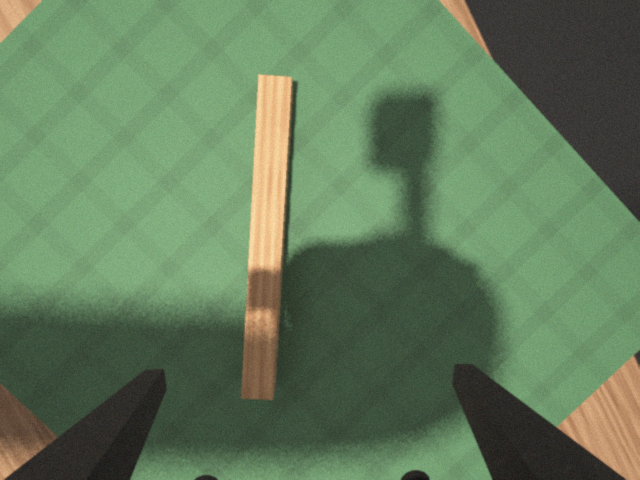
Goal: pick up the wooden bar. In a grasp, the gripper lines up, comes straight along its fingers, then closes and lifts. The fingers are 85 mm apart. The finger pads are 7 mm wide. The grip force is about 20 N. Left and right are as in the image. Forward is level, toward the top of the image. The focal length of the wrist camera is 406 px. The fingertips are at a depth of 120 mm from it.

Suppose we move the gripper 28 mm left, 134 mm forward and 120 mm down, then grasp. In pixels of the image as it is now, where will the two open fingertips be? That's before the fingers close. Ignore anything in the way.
(185, 61) and (335, 62)

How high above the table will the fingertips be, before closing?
30 mm

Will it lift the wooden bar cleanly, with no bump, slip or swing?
No.

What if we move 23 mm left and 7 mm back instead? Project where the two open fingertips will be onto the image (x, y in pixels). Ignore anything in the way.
(88, 403) and (377, 397)

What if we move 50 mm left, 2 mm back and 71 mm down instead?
(110, 321) and (293, 319)

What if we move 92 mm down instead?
(228, 307) and (391, 305)

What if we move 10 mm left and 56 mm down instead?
(188, 326) and (384, 323)
